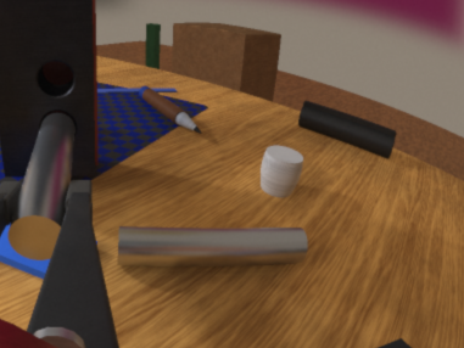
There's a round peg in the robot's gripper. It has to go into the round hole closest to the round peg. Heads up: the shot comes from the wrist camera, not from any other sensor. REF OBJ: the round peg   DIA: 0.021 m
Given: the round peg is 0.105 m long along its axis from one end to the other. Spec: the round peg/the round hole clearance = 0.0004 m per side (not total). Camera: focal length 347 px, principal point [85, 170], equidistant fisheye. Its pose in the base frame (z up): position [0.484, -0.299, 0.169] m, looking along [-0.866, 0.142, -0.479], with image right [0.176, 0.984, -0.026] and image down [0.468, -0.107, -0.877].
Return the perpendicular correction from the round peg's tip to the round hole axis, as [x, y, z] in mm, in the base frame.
[0.0, 0.0, 0.2]

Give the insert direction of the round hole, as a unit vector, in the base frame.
[-0.98, 0.18, 0.00]
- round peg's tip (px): [57, 128]
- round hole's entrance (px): [58, 127]
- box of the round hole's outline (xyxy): [40, 111, 75, 143]
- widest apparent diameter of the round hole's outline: 35 px
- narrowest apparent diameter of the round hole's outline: 32 px
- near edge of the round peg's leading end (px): [61, 113]
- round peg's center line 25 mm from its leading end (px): [54, 145]
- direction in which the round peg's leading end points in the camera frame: [0.00, -0.48, 0.88]
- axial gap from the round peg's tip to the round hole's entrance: 1.4 mm
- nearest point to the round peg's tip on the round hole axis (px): [57, 128]
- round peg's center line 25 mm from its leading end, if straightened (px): [54, 145]
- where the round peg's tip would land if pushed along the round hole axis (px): [58, 127]
